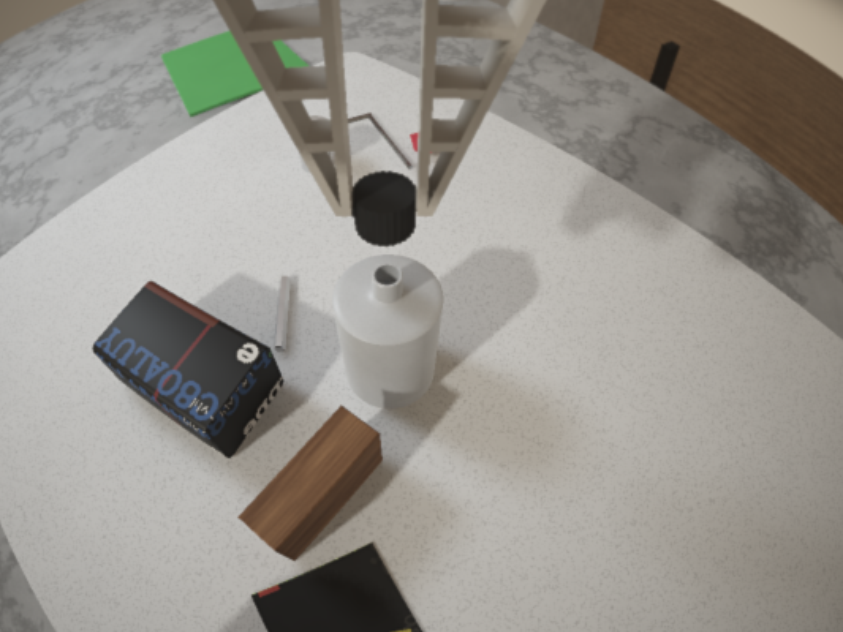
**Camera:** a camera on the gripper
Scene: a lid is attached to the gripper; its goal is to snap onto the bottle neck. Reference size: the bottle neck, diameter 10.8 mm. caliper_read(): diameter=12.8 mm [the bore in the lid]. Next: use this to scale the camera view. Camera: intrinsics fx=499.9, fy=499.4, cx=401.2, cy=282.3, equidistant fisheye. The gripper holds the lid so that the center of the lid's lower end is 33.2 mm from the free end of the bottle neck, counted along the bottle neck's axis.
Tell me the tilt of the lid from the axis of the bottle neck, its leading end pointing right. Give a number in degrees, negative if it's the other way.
0

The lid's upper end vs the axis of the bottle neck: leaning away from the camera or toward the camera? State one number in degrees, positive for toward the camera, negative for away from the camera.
-1

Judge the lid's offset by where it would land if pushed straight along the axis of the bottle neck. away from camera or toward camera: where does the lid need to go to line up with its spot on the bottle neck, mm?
away from camera, 7.9 mm

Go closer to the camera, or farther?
Farther.

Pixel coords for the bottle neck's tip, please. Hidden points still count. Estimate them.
[387, 274]

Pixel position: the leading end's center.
[385, 224]

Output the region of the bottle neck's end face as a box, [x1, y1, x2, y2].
[371, 262, 402, 287]

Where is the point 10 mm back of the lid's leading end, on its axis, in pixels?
[384, 198]

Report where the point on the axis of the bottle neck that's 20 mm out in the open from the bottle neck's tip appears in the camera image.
[386, 235]

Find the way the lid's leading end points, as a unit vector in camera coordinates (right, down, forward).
[0.00, 0.62, 0.79]

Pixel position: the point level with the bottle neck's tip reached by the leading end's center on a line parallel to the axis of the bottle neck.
[387, 293]

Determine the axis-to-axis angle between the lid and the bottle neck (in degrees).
1

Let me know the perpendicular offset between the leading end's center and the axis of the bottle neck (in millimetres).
7.9
